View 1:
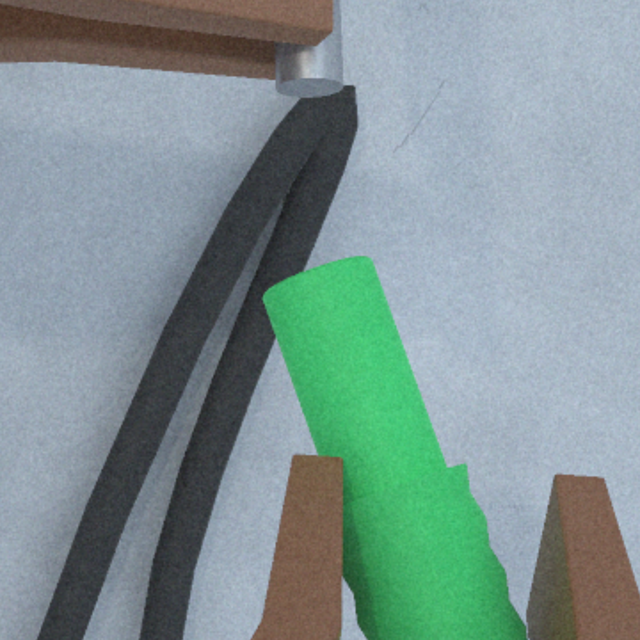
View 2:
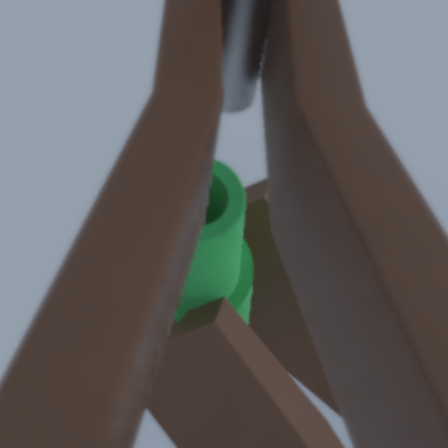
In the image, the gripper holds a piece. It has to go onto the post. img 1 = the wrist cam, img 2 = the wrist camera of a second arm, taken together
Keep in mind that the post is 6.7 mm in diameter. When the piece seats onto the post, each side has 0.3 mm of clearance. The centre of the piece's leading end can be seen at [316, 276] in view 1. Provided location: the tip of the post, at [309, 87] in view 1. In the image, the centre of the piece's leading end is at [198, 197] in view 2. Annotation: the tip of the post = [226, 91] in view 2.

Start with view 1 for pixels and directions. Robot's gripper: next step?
Tilt the piece's rear end 17° to the left, pivoting on its leading end. Shift the piece 1.2 mm toward the viewer. Then slide it straight on.
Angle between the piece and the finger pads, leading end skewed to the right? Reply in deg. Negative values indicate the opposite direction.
-24
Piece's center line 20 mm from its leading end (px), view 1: [385, 468]
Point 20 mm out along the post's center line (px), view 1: [317, 287]
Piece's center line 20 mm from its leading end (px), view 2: [196, 262]
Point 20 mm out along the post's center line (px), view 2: [206, 208]
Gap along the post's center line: 18.6 mm
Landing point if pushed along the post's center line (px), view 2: [216, 88]
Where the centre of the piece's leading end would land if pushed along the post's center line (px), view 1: [309, 91]
